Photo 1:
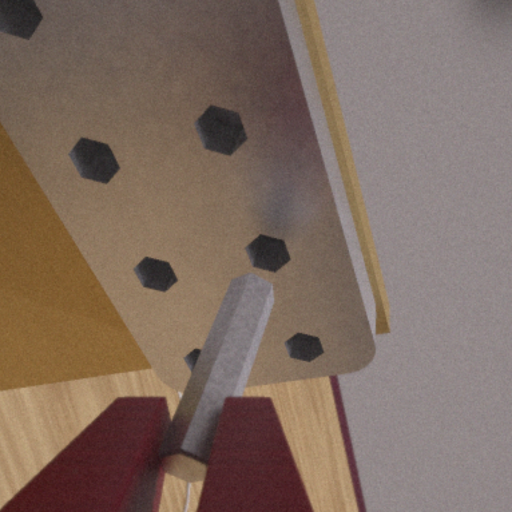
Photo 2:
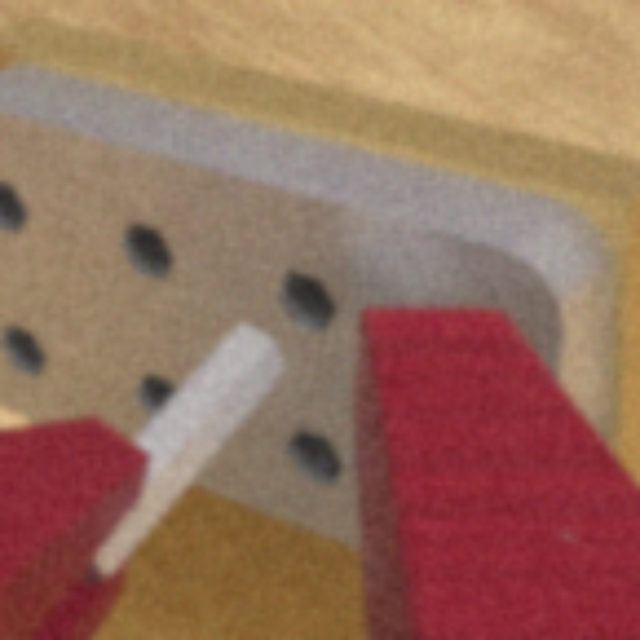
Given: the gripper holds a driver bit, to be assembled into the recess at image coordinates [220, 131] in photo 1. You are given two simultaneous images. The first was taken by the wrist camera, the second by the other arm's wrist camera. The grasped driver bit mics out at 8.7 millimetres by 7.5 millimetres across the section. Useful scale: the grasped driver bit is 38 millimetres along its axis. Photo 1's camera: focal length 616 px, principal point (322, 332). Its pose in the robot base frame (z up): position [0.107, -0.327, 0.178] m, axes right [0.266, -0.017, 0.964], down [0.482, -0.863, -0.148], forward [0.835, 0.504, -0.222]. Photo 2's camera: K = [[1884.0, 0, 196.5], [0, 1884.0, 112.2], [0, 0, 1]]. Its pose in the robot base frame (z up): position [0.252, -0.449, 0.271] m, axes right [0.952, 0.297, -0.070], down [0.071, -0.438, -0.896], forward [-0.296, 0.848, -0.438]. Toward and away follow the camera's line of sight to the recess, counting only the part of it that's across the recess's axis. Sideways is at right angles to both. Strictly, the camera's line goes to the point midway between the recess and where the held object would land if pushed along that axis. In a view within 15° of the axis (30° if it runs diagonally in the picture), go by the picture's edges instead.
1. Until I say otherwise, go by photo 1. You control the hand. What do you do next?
Swing the driver bit's rear end 4 deg to the right and 6 deg nearer to the camera, pivoting on its tip. Turn it 15 deg anticlockwise, as seen from its rear end. Move the driver bit 13.9 mm to the left and 21.3 mm nearer to the camera. Then slide it straight in.
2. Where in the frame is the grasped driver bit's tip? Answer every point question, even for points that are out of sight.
(253, 288)
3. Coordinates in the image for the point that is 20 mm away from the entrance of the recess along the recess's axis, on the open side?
(194, 189)
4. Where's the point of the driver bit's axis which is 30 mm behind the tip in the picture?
(203, 421)
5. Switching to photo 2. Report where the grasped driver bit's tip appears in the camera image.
(257, 350)
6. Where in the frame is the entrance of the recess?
(146, 251)
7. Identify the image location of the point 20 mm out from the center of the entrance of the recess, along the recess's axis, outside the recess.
(51, 321)
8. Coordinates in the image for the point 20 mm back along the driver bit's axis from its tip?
(167, 453)
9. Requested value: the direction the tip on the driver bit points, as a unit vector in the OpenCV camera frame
[0.54, -0.51, 0.67]
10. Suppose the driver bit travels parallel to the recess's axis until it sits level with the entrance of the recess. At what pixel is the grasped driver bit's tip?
(306, 308)
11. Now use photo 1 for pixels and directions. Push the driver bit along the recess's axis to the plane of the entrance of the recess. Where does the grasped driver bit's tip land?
(262, 254)
